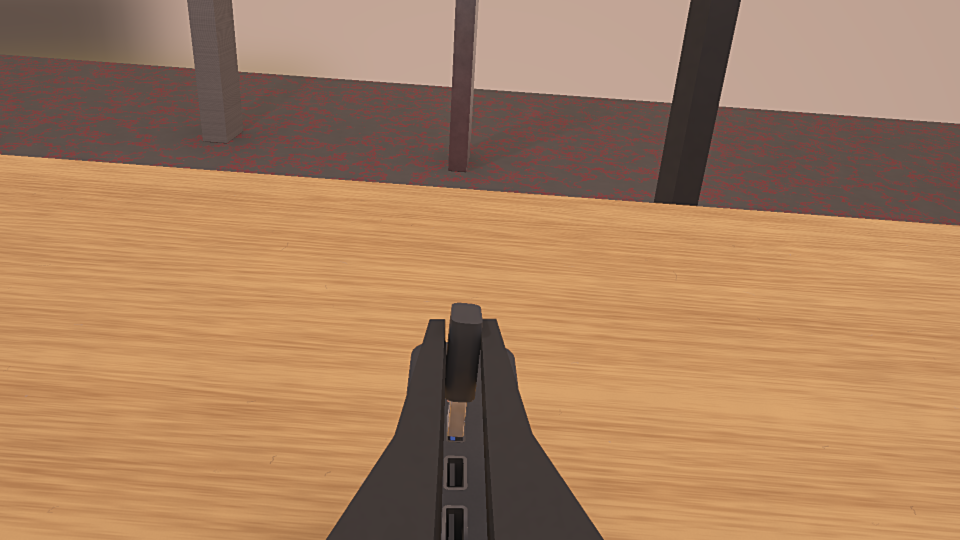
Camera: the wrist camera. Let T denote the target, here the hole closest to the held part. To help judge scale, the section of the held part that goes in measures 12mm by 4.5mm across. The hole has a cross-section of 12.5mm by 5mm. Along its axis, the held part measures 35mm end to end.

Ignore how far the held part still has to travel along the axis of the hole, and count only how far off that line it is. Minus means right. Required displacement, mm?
-0.9 mm

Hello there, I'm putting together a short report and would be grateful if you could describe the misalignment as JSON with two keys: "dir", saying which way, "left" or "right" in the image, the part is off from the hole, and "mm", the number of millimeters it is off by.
{"dir": "left", "mm": 0.9}

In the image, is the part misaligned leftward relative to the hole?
Yes

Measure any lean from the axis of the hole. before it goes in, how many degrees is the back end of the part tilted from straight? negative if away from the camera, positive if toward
-11°

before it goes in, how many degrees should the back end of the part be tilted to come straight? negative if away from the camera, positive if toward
+11°

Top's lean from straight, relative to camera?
11° away from the camera.

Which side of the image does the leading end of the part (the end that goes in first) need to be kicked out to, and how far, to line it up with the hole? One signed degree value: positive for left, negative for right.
-2°

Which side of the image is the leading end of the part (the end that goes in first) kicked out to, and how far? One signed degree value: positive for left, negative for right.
2°

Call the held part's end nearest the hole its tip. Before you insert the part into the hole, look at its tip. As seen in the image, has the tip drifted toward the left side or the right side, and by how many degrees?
The left side, 2 degrees

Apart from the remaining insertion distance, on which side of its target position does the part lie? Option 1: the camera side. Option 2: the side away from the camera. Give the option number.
2
